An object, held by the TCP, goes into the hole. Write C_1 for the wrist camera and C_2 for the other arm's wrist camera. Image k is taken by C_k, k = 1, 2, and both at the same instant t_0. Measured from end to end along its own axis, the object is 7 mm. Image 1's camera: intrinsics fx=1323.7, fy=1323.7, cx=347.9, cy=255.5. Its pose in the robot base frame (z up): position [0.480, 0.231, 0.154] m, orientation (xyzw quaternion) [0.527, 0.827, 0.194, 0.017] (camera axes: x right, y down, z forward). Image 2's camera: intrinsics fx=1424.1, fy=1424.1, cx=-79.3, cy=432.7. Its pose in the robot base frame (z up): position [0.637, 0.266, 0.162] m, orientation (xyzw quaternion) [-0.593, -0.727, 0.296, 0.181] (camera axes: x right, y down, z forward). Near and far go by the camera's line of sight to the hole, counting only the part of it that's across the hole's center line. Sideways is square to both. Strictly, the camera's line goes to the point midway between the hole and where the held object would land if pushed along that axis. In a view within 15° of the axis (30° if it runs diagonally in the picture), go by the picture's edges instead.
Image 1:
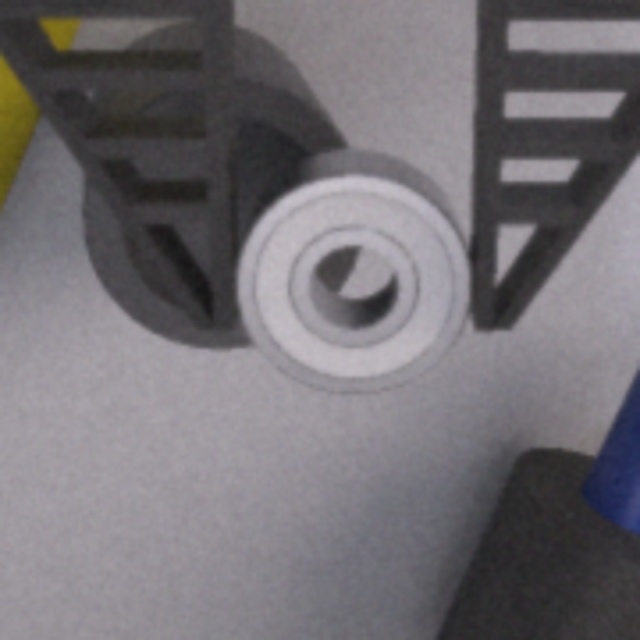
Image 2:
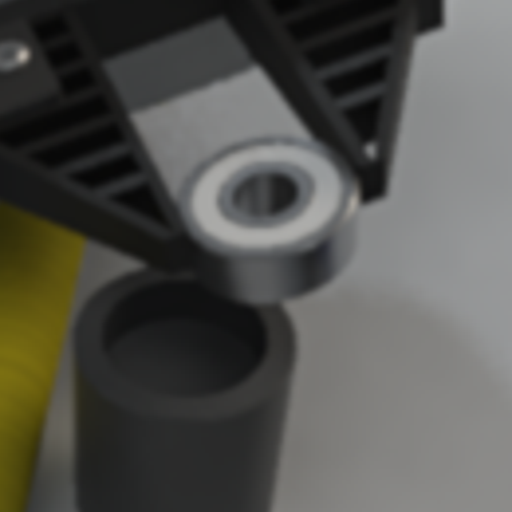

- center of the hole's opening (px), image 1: (228, 220)
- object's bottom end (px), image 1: (354, 258)
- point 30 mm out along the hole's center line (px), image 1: (264, 344)
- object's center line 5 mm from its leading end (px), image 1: (354, 277)
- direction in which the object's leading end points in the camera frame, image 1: [0.01, -0.33, 0.94]
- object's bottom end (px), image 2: (270, 239)
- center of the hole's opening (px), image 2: (184, 336)
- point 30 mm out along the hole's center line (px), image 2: (198, 143)
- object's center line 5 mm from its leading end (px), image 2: (267, 209)
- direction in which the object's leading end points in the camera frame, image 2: [0.26, 0.60, 0.76]
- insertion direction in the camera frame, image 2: [0.09, 0.64, 0.76]
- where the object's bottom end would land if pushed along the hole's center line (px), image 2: (260, 317)
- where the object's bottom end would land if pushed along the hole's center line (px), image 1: (330, 213)
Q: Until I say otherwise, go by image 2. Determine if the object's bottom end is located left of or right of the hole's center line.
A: right
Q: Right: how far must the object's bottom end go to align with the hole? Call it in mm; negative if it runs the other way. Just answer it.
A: -9.0
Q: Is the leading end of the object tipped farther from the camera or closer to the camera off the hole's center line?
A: farther
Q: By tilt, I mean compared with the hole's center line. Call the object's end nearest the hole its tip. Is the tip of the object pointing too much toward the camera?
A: No
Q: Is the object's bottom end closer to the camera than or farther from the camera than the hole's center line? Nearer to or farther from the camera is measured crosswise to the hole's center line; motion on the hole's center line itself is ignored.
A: farther
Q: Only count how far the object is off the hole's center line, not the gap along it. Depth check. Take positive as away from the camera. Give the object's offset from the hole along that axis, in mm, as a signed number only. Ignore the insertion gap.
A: +4.4
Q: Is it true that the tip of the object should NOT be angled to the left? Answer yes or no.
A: no
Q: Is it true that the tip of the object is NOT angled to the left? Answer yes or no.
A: yes
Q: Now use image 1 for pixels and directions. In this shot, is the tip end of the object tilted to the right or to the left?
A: It's tilted to the right.
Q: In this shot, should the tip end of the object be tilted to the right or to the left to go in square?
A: It should be tilted to the left.
